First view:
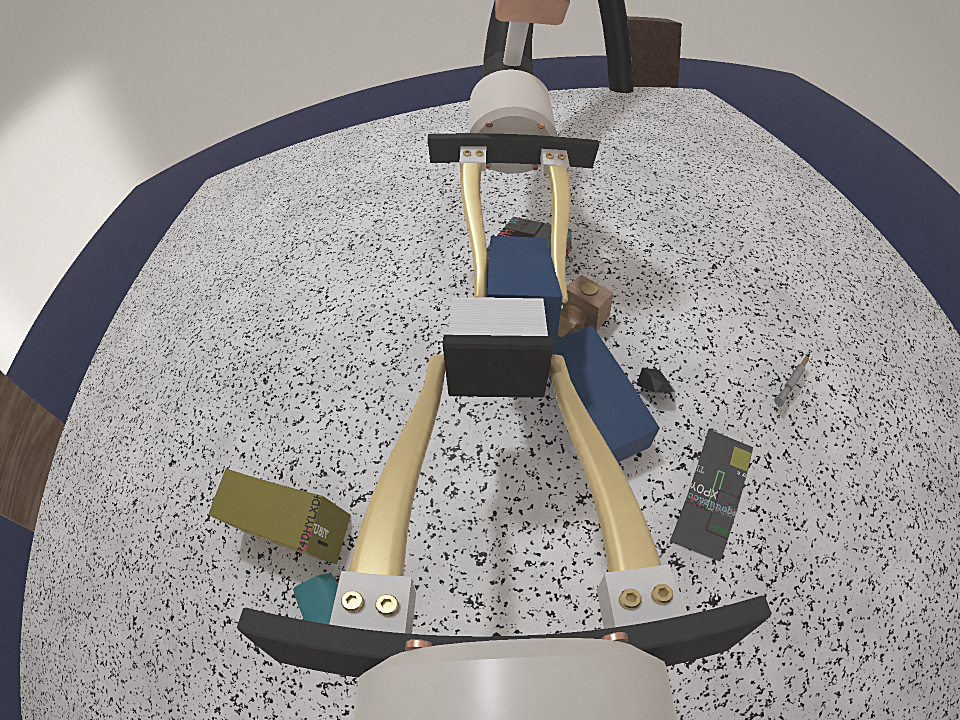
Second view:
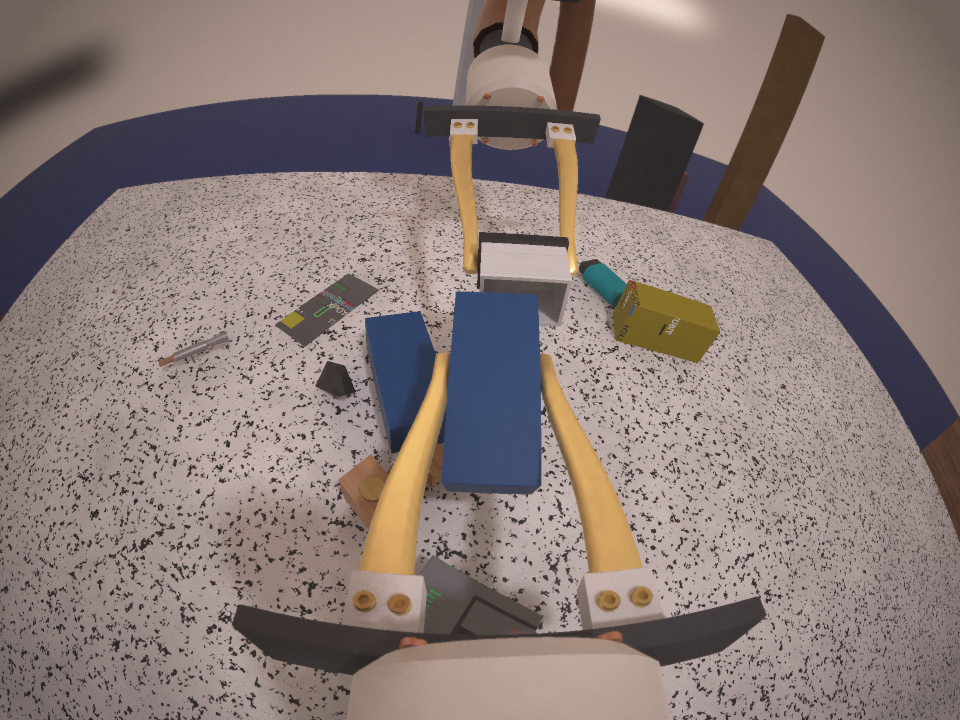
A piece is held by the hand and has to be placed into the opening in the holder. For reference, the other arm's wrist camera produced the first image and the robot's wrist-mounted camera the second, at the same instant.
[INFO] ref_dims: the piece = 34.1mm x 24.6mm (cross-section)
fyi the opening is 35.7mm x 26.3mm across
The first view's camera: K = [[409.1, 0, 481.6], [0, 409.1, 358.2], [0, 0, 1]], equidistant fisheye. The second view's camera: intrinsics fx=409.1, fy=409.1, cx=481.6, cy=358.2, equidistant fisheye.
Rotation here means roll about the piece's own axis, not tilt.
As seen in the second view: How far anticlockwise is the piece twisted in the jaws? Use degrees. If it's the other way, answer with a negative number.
0
